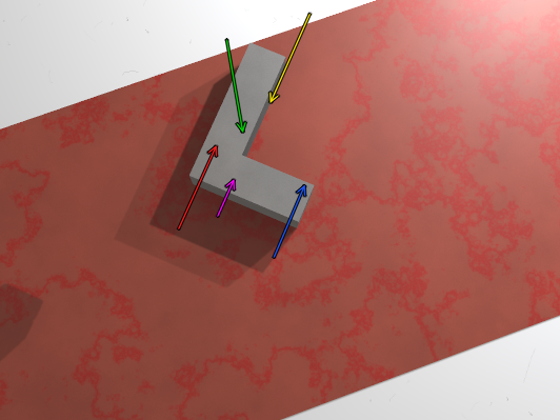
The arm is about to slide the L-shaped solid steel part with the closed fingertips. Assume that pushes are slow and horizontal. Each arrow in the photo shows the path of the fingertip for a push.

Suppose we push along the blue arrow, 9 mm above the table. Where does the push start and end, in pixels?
From (273, 257) to (304, 186)

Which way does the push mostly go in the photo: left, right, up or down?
up

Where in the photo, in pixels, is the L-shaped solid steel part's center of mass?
(249, 145)

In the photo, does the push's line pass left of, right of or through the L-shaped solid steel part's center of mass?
Right of it

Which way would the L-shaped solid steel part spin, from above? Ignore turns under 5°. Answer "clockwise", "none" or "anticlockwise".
anticlockwise
